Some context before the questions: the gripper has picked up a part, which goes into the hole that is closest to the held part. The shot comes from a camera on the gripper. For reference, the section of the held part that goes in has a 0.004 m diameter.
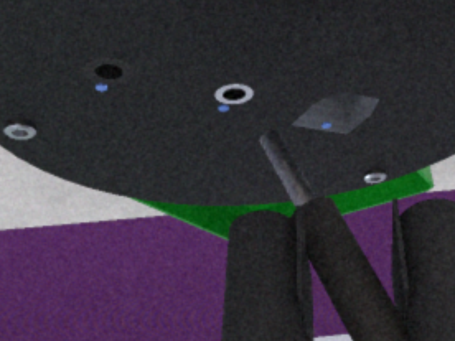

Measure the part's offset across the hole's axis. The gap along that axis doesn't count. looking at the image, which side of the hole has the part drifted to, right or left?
right
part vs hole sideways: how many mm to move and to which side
6 mm, left
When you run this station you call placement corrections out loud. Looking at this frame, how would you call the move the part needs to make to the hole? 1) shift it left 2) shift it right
1
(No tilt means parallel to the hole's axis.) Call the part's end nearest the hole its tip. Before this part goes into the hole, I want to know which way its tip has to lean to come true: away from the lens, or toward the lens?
Toward the lens
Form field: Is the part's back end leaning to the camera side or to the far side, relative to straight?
The back end leans 9° to the camera side.
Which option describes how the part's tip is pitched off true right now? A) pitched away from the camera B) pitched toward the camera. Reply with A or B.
A
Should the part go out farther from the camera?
Yes
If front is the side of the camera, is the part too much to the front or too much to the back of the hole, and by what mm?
Too much to the front, 1 mm.
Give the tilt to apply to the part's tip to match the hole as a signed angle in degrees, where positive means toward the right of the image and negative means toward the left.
+19°
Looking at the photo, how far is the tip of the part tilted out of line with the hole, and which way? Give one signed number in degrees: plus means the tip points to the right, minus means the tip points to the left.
-19°
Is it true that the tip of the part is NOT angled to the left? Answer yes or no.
no
